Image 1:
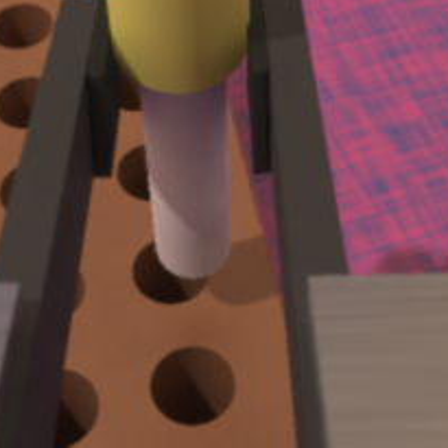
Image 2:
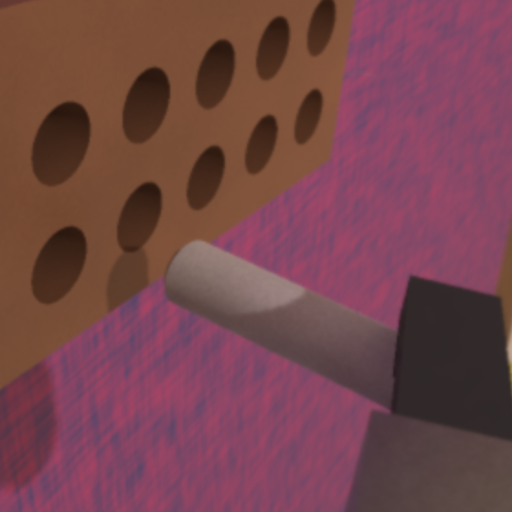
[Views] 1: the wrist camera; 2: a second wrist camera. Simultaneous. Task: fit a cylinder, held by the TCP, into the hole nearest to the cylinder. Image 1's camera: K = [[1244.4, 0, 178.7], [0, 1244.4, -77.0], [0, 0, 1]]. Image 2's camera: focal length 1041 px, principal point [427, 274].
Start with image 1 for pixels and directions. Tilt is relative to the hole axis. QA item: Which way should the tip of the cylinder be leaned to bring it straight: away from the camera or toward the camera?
The tip should be leaned 7° toward the camera.

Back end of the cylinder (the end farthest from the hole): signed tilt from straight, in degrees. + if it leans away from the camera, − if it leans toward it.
-7°

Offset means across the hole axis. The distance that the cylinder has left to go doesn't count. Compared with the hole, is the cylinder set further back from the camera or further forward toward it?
Further forward

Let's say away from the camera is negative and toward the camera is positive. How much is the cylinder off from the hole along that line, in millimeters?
+4.7 mm

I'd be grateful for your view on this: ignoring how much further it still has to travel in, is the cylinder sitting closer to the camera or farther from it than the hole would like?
closer

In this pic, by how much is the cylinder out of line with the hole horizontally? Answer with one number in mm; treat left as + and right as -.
-3.7 mm

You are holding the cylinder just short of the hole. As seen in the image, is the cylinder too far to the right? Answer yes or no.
Yes

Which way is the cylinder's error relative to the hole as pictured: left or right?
Right
